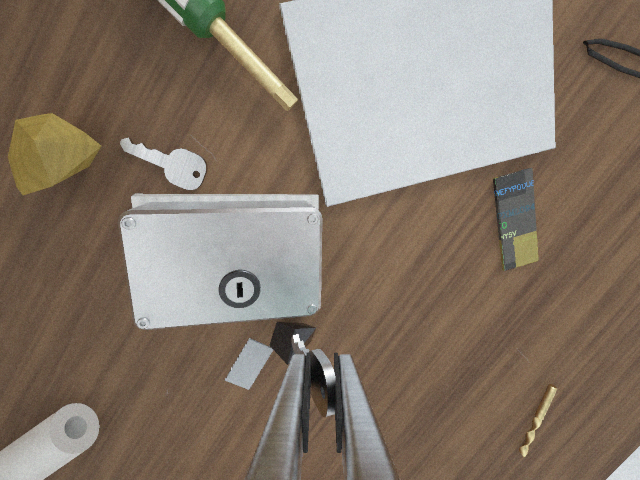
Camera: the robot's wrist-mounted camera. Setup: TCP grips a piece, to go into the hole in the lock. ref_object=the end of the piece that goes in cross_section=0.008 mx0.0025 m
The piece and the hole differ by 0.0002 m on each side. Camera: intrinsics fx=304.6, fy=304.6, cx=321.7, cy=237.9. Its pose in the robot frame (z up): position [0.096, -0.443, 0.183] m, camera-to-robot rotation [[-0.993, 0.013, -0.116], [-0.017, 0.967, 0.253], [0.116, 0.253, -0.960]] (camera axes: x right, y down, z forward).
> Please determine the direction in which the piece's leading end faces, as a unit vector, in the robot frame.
[0.26, 0.10, -0.96]

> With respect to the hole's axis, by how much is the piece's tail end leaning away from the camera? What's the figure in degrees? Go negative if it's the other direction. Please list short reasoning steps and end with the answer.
Leading end at (293, 339)
30 mm back along its center line: (316, 374)
If it were straight, that would be at (303, 383)
The difference has a component of 6.5 px toward the camera
At about 2.23 px/mm, that's 6.5 / 2.23 = 2.9 mm
Its tail end leans asin(2.9 / 30) = 6° that way, so its leading end points away from the camera
Answer: -6

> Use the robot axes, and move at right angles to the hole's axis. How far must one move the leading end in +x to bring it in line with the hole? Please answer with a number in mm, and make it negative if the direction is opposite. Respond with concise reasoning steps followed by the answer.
Move right ≈ -24.5 mm, along [-1.00, -0.02, -0.09]
Move away from the camera ≈ -18.6 mm, along [-0.02, 1.00, 0.00]
x: -24.5 × -1.0 + -18.6 × -0.02 = 24.9 mm
Answer: 24.9

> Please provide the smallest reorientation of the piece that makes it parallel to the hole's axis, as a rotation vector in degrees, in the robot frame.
[-6, 10, -1]

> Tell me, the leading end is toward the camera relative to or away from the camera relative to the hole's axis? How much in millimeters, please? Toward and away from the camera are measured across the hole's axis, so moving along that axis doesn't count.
18.6 mm away

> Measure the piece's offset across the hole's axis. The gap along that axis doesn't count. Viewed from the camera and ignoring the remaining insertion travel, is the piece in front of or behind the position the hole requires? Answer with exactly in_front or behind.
behind

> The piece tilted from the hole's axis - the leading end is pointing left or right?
Left

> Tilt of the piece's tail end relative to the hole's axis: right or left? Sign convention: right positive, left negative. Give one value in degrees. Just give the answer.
10
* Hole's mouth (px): (239, 289)
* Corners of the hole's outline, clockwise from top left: (236, 282), (242, 282), (243, 297), (237, 297)
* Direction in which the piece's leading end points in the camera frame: [-0.37, -0.14, 0.92]
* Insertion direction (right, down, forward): [-0.20, -0.25, 0.95]
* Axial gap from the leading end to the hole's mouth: 20.0 mm
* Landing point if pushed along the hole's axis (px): (289, 318)
